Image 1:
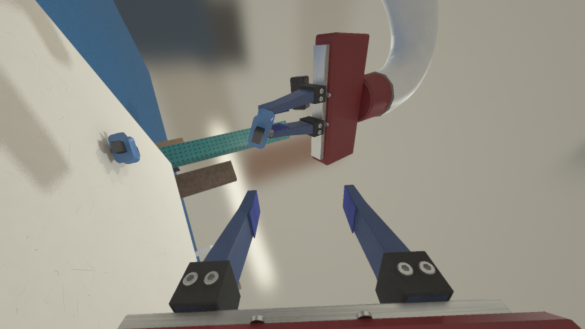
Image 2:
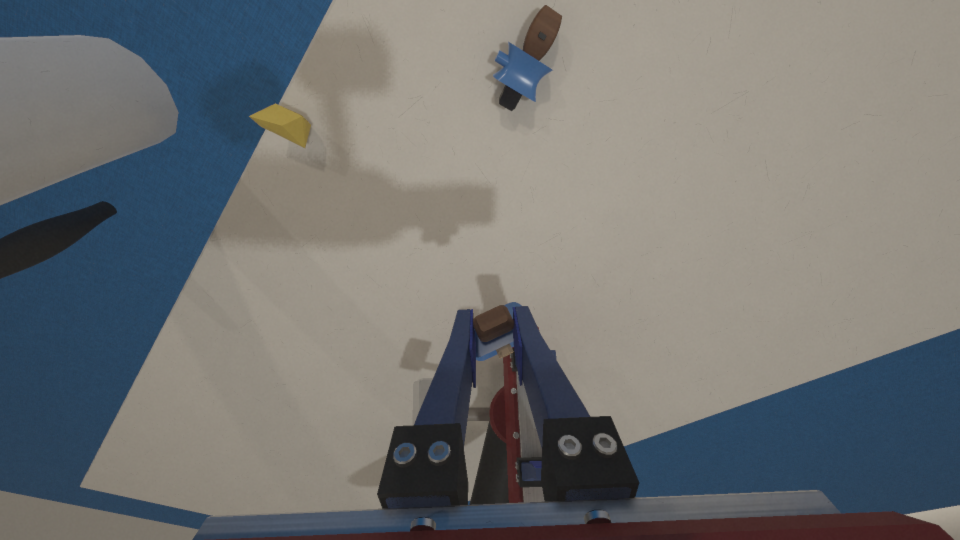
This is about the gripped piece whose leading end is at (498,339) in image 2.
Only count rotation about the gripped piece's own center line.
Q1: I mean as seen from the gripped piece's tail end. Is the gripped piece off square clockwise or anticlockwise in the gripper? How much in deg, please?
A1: 21 deg anticlockwise
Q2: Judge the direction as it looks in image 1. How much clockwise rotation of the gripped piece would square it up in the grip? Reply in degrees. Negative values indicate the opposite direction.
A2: -21
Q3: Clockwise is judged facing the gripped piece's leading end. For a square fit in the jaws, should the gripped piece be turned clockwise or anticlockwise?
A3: anticlockwise
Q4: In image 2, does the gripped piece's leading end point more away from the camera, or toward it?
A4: away
